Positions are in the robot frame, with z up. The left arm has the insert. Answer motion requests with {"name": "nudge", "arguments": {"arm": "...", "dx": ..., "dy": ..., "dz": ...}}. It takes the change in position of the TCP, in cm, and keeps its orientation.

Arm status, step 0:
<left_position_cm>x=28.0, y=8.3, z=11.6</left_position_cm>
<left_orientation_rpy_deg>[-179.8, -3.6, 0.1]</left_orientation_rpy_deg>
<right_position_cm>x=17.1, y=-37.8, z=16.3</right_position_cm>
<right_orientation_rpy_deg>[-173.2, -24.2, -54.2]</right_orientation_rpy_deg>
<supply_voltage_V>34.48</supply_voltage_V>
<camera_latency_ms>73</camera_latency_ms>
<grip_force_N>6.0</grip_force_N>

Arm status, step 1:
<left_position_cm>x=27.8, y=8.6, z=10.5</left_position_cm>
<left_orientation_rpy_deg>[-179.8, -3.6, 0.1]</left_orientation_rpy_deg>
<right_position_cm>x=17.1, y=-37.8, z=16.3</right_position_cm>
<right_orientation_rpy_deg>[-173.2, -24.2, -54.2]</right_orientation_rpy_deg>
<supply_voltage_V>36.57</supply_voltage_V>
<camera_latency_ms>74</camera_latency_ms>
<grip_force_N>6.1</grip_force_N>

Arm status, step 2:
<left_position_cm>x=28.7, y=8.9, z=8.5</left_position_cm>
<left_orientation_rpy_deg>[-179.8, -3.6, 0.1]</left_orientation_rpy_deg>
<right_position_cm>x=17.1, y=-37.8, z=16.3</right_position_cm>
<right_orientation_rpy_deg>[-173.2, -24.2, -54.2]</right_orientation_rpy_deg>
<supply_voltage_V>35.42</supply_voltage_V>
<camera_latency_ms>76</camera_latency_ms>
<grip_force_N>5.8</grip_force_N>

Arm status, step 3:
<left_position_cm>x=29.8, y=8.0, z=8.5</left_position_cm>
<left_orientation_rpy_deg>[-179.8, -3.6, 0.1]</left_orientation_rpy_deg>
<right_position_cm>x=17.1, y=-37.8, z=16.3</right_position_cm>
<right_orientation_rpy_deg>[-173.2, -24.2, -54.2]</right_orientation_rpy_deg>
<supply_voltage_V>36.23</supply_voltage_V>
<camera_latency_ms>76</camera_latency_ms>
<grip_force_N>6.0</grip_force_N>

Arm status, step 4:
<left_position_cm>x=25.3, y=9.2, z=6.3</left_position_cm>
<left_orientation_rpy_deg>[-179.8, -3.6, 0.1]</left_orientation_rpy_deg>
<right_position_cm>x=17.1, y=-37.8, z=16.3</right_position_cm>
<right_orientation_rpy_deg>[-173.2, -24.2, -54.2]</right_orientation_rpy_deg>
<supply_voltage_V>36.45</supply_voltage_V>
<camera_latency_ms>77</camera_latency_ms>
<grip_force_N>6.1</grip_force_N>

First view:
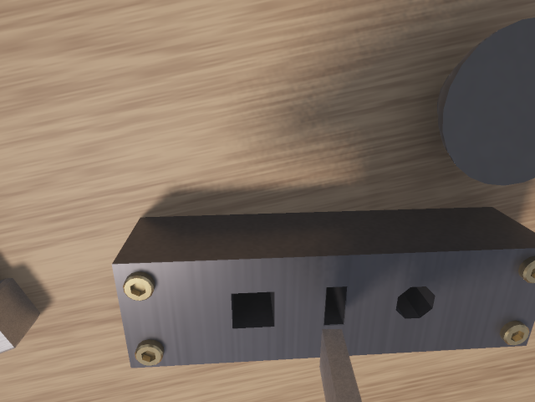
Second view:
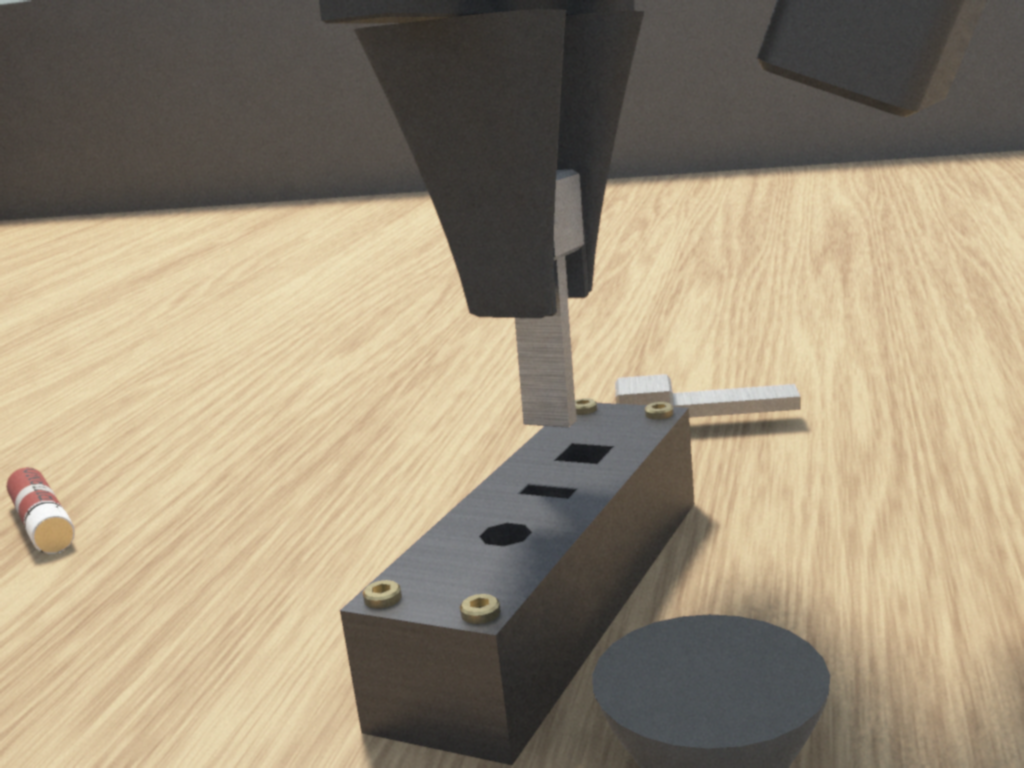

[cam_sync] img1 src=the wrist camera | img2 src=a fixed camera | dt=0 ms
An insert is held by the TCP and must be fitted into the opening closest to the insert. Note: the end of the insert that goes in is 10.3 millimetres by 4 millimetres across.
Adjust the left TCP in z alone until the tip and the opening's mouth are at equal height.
{"name": "nudge", "arguments": {"arm": "left", "dx": 0.0, "dy": 0.0, "dz": -1.3}}
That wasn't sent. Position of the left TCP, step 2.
x=28.7, y=8.9, z=8.5
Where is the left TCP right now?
x=25.3, y=9.2, z=6.3
